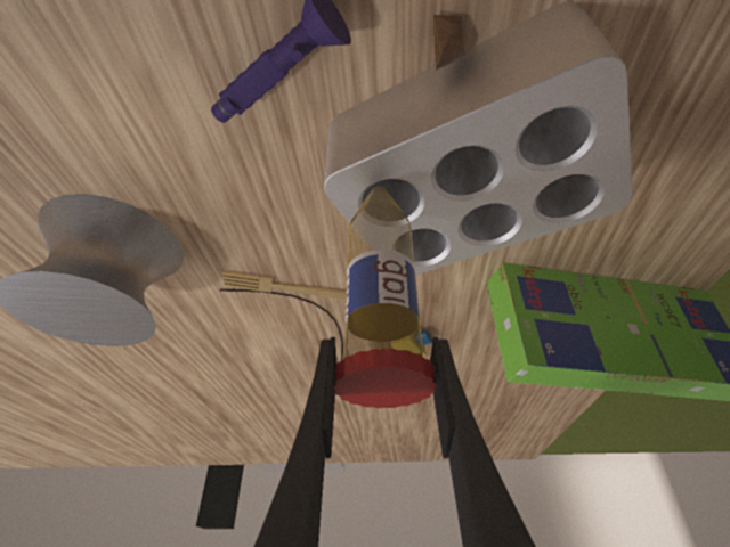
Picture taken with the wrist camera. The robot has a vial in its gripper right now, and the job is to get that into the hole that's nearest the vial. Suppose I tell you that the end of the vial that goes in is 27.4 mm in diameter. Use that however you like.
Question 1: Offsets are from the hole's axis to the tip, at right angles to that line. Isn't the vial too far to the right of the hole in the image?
No

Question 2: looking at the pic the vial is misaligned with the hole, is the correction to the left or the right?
to the right

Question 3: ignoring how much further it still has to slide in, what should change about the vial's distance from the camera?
make it farther

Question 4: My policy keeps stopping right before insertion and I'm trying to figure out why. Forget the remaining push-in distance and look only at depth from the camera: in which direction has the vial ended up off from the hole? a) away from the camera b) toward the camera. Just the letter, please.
b
